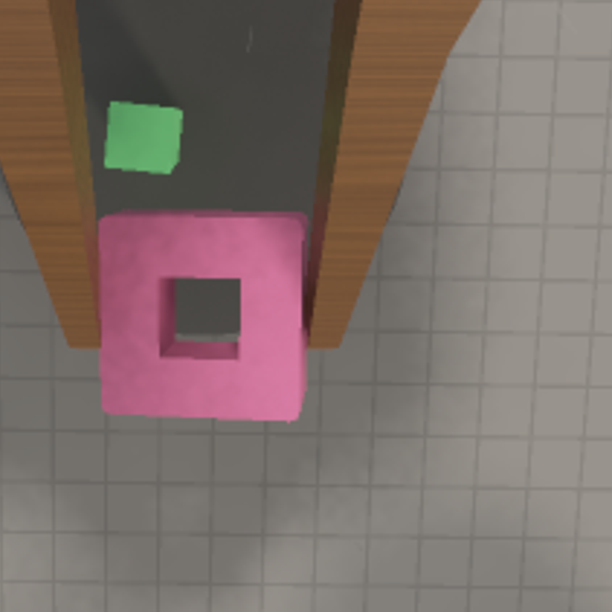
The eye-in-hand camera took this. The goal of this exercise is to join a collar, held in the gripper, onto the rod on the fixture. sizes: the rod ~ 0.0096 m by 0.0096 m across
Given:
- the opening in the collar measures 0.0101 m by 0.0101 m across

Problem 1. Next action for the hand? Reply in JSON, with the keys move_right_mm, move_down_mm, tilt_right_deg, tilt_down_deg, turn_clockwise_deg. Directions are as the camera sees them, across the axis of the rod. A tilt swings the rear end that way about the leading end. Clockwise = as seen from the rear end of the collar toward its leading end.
{"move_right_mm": -10.6, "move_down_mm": -21.5, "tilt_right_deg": 9, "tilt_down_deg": 1, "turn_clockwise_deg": 6}

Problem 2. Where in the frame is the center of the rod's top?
(139, 137)

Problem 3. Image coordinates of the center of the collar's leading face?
(212, 304)

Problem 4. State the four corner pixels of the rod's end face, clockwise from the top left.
(110, 101), (175, 108), (169, 173), (104, 167)

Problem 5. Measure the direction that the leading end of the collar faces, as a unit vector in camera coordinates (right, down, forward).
[0.14, -0.15, 0.98]

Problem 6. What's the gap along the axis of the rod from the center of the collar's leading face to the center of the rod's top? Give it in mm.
Hard to tell when looking along the axis: about 15 to 33 mm. A side view would settle it.

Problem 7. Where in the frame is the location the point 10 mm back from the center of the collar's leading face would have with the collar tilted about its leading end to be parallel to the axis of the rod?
(213, 318)

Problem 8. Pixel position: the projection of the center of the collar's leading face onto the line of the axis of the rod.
(130, 139)

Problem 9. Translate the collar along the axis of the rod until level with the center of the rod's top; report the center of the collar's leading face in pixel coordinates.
(211, 282)
